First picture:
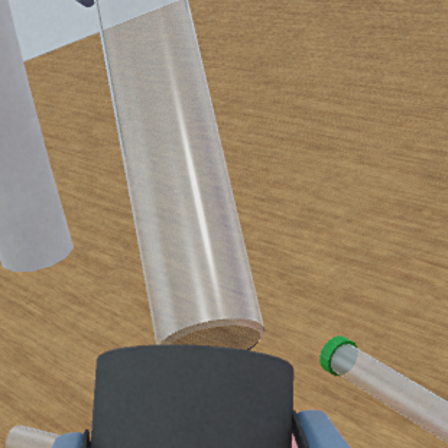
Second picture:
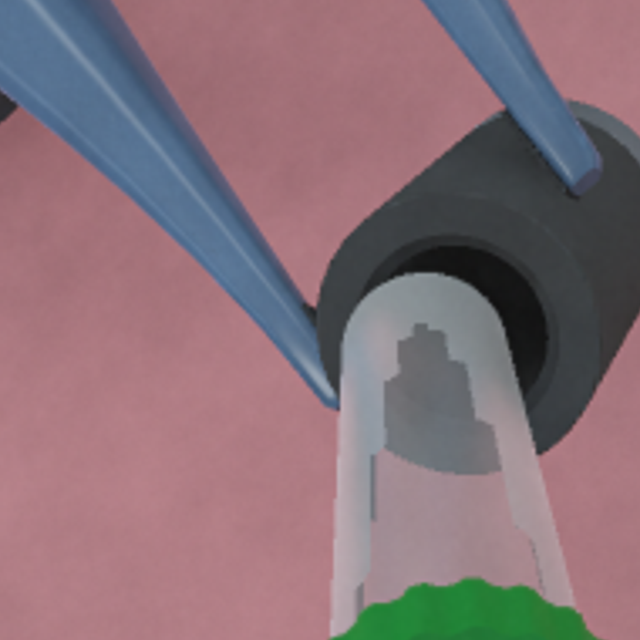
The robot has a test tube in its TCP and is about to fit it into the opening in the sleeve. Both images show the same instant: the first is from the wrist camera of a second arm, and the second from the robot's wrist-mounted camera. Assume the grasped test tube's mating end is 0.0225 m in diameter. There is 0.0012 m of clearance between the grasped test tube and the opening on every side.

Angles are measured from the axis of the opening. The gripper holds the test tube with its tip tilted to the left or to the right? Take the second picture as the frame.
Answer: The tip is tilted to the left.

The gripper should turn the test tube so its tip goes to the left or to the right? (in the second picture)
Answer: So the tip goes to the right.

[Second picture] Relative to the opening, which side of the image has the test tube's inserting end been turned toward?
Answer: Left

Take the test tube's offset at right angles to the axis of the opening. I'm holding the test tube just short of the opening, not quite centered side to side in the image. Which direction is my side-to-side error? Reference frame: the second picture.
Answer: Leftward.

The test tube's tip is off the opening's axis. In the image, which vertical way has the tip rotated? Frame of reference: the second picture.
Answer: Down

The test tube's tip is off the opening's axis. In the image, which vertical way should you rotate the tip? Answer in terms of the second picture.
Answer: Up

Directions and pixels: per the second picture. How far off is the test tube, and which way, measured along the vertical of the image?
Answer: 1 mm toward the bottom

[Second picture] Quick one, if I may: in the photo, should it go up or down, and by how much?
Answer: Up, 1 mm
